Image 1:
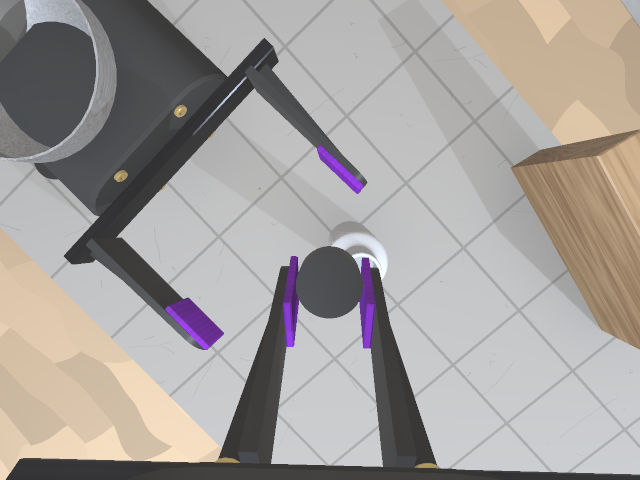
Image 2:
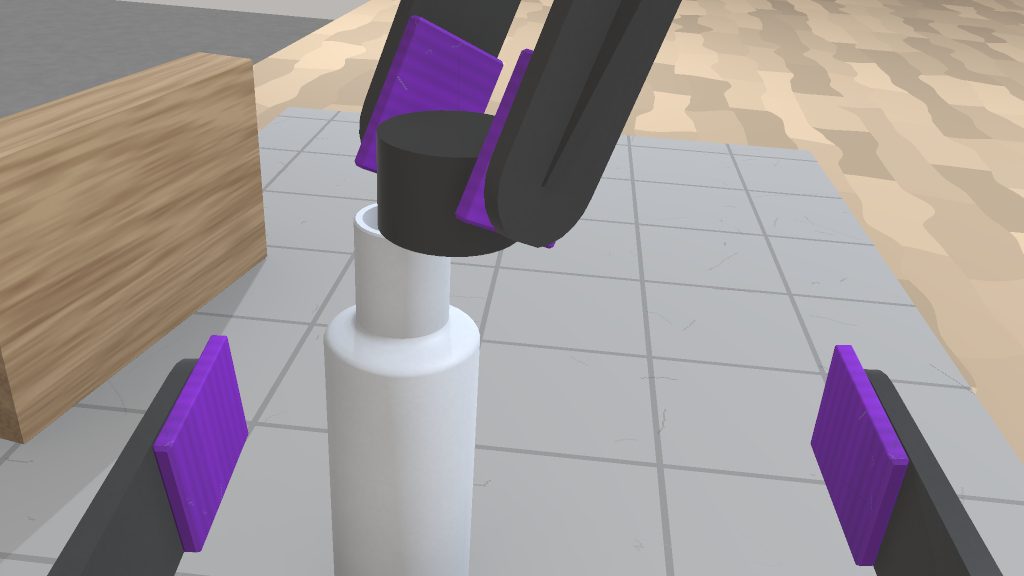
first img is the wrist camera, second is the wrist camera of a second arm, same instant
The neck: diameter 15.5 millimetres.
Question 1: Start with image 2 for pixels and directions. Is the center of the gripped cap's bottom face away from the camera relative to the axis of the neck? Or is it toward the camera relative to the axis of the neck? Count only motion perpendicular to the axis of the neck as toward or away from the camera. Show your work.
Image 2: leading end at (451, 226), neck at (403, 217)
Image 1: leading end at (329, 275), neck at (361, 273)
Let g be the gap along the axis, d the offset away from image 2's camera, and s the offset to the right in image 2
s ≈ 7.4 mm
In image 2 it looks -1.2 mm out along the axis: 0.92 g + 0.39 d - 0.01 s = -1.2
In image 1 it looks -3.2 mm out along the axis: 0.23 g + 0.83 d + 0.5 s = -3.2
Solving: g = 2.6 mm, d = -9.0 mm
=> toward
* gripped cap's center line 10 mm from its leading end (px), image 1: (329, 282)
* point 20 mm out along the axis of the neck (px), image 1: (366, 287)
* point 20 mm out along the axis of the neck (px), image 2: (403, 92)
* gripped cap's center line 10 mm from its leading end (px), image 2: (453, 162)
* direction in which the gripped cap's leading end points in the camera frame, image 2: [-0.06, 0.89, 0.46]
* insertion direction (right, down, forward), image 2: [-0.06, 0.89, 0.46]
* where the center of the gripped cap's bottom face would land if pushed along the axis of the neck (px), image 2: (451, 242)
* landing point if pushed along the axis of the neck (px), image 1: (329, 274)

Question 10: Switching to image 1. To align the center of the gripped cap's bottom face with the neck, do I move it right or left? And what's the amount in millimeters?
11.7 mm right

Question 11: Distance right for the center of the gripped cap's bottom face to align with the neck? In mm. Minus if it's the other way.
11.7
